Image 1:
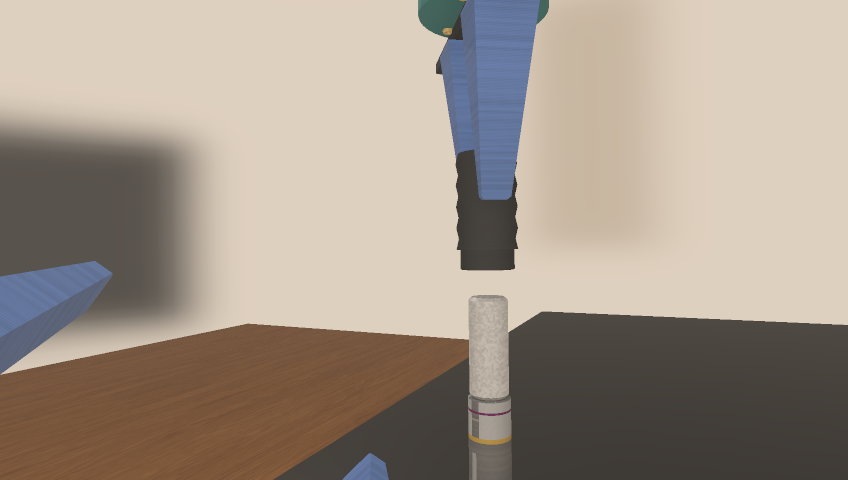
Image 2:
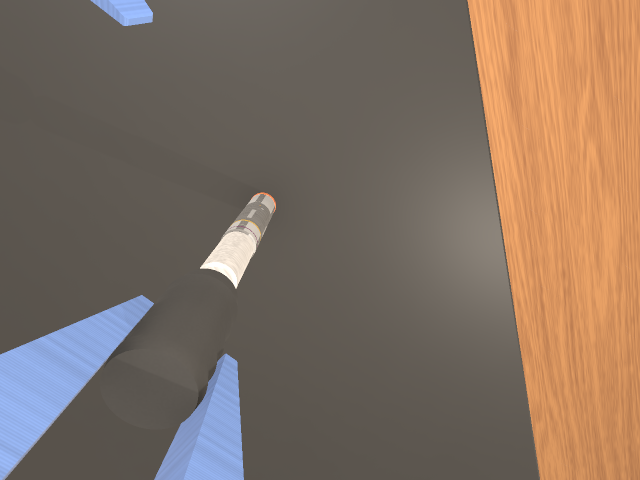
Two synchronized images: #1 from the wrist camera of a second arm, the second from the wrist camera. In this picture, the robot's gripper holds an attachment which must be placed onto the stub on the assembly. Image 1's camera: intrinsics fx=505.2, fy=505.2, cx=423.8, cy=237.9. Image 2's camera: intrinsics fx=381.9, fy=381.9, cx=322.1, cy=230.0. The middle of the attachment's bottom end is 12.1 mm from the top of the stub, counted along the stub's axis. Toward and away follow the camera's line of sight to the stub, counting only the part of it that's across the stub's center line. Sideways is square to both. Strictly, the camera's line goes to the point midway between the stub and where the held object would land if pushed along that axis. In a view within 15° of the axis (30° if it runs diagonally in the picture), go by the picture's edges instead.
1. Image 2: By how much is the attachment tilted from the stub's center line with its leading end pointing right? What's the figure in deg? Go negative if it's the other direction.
0

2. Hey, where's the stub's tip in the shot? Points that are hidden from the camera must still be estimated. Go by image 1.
(487, 296)

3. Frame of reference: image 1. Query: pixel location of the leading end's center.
(487, 269)

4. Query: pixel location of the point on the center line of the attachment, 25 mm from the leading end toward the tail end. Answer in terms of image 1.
(486, 212)

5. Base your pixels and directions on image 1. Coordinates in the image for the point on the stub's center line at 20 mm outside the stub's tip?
(487, 251)

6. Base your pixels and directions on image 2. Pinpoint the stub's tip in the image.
(215, 282)

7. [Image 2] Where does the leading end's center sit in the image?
(207, 296)

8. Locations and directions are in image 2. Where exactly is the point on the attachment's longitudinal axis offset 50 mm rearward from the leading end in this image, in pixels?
(150, 388)

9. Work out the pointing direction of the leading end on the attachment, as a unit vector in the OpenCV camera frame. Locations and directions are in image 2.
[0.00, -0.31, 0.95]

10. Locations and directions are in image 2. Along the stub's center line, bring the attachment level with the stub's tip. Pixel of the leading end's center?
(215, 282)

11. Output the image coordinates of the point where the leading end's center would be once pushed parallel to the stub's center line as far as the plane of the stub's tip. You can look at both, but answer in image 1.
(487, 296)
